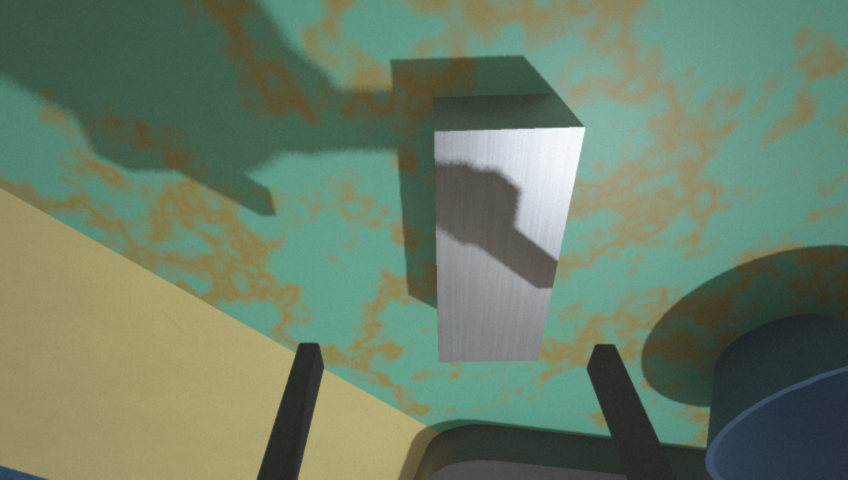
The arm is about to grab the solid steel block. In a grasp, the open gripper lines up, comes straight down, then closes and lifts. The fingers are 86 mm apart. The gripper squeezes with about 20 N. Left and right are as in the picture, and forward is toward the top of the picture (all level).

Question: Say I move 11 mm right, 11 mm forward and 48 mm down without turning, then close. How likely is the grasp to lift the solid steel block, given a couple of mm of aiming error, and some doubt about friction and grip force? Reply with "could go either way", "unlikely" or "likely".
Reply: likely

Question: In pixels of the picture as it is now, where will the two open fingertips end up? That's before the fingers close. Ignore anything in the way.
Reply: (369, 240) and (584, 240)

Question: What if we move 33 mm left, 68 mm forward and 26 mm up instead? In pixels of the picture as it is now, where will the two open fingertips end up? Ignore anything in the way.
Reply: (45, 227) and (540, 228)

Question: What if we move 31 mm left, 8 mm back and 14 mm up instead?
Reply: (215, 409) and (497, 411)

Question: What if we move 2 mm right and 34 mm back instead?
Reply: (340, 414) and (572, 416)

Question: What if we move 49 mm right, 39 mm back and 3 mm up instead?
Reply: (466, 430) and (699, 431)

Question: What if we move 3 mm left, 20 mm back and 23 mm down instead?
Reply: (334, 341) and (553, 342)

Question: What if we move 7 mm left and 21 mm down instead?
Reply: (315, 308) and (553, 309)

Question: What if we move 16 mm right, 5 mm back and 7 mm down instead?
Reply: (374, 348) and (626, 350)
